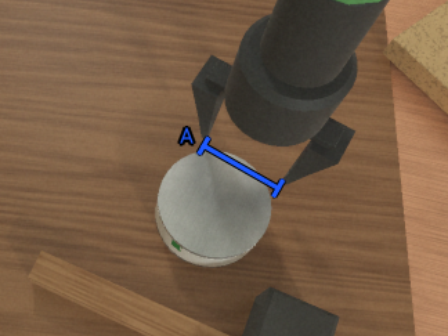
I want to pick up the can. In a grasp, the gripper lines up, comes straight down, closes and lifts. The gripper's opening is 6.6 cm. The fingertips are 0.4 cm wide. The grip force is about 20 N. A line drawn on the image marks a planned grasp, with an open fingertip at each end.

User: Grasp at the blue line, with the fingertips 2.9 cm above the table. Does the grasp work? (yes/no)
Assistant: no
